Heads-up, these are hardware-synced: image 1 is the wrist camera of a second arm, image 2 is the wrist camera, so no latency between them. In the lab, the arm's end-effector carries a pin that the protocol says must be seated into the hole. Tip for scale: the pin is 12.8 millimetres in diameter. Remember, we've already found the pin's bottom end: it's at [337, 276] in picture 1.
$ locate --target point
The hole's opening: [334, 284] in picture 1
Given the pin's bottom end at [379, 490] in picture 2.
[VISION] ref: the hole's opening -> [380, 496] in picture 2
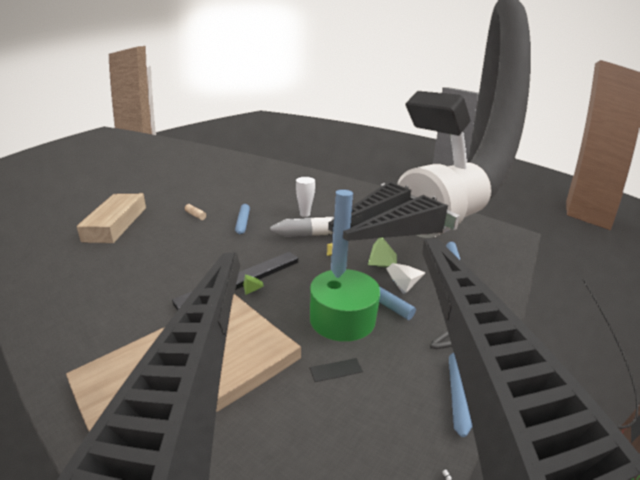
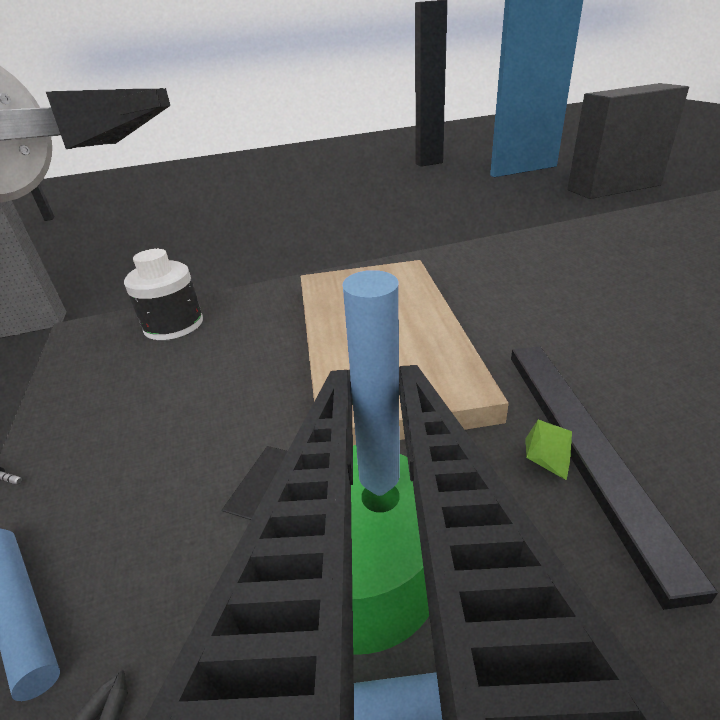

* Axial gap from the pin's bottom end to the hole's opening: 0.007 m
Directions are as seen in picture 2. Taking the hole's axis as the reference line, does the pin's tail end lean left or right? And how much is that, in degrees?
Right, 1.0°
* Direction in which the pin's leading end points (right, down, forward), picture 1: [-0.05, 0.89, 0.45]
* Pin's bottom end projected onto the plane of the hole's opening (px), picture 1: [337, 283]
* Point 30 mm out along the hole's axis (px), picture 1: [336, 255]
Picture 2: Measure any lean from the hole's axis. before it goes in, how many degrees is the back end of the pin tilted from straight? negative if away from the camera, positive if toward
+1.7°
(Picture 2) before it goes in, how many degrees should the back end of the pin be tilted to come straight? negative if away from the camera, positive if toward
-1.7°
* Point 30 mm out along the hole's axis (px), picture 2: [375, 432]
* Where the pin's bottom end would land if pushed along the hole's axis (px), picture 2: [380, 504]
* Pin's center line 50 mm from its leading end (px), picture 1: [342, 223]
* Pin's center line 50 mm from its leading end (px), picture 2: [374, 370]
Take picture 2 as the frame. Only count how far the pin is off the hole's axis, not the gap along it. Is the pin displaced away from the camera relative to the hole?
No
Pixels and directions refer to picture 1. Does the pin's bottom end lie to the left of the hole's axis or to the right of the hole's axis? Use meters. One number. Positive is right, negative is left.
+0.003
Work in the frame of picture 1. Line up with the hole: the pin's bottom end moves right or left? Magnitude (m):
Left, 0.003 m
